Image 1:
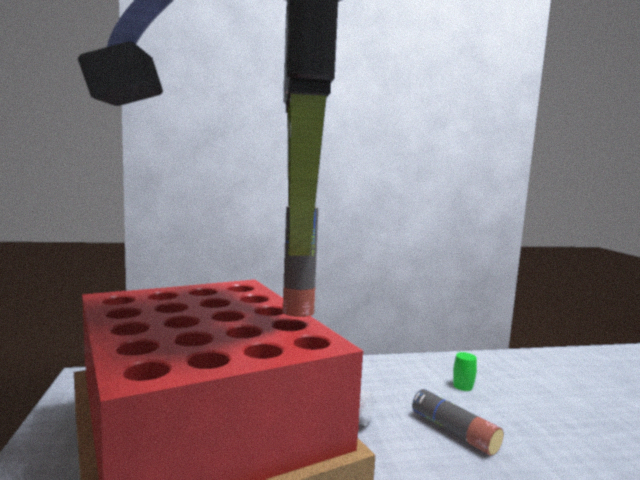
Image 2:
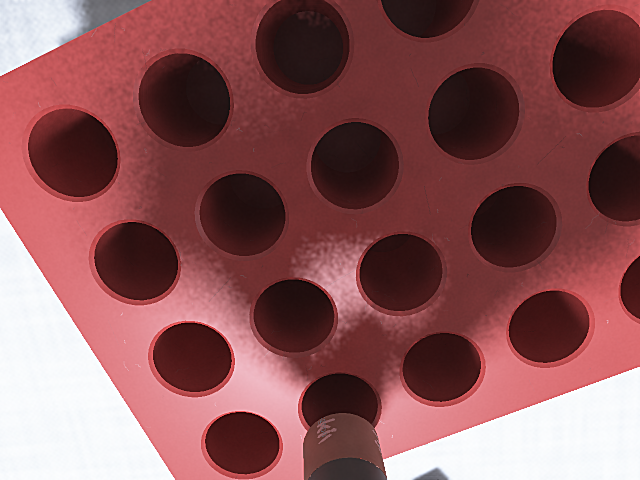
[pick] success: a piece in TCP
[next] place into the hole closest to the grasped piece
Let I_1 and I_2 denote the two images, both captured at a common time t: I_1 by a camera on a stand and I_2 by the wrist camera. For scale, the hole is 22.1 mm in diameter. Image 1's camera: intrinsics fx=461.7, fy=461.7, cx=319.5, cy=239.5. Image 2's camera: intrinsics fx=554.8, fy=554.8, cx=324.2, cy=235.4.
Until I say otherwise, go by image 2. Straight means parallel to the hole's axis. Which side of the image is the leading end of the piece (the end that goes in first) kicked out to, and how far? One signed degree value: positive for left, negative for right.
3°
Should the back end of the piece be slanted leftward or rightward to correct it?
It should be slanted leftward.
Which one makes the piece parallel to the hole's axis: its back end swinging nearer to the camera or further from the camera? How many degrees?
0°
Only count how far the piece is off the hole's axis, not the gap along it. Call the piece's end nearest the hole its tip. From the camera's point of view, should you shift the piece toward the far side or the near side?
The near side
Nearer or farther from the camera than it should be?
farther
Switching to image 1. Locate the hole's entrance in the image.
(289, 324)
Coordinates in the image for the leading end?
(298, 312)
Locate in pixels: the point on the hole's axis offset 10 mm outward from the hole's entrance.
(289, 310)
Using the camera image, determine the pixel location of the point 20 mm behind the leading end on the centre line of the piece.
(299, 283)
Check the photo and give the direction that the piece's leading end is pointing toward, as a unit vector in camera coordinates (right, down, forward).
[-0.04, 0.99, 0.11]
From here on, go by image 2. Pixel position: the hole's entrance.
(339, 409)
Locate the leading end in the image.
(340, 444)
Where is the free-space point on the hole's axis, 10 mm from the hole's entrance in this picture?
(340, 431)
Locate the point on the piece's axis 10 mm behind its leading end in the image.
(344, 470)
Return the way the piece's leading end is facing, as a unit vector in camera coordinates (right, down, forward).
[-0.05, -0.31, 0.95]
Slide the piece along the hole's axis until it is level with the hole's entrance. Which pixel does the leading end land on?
(340, 425)
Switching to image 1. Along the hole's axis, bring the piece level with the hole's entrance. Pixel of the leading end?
(297, 324)
